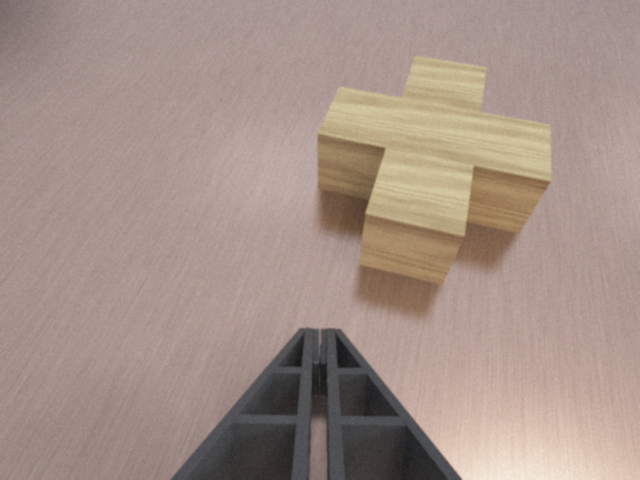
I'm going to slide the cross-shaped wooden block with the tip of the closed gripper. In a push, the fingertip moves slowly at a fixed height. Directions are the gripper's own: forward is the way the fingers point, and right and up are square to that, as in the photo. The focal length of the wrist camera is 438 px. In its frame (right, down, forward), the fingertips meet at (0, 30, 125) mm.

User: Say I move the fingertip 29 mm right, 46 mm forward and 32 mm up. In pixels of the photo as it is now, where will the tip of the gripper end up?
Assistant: (402, 198)

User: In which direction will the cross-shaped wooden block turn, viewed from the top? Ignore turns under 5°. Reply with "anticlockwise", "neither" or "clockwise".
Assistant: neither

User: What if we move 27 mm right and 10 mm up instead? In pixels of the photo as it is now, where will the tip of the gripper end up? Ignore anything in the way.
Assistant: (415, 311)

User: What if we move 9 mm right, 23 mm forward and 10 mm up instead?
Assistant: (348, 278)
